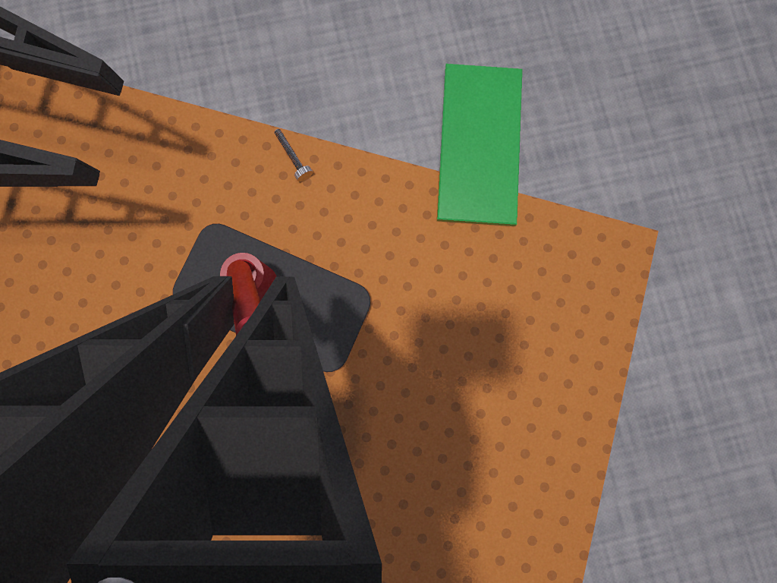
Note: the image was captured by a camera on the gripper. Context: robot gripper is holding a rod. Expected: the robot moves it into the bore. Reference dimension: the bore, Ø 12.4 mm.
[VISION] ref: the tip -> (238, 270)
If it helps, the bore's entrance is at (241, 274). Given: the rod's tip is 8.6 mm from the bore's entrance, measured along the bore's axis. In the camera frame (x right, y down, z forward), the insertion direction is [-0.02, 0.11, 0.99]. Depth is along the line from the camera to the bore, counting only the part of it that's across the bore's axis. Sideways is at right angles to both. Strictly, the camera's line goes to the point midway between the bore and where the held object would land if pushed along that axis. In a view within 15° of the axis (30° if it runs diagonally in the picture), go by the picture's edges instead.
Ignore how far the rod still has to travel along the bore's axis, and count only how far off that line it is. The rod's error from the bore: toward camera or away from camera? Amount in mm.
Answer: Toward camera, 1 mm.
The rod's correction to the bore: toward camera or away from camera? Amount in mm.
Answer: Away from camera, 1 mm.
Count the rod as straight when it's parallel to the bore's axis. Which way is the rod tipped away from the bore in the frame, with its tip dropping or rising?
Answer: rising
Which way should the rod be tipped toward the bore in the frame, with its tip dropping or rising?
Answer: dropping
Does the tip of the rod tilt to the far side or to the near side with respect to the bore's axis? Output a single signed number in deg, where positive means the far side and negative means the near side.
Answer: +28.6
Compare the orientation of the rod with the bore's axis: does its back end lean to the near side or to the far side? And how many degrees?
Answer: 28.6° to the near side
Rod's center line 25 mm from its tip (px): (242, 288)
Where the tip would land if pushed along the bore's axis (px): (244, 273)
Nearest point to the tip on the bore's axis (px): (236, 271)
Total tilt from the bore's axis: 30.9°
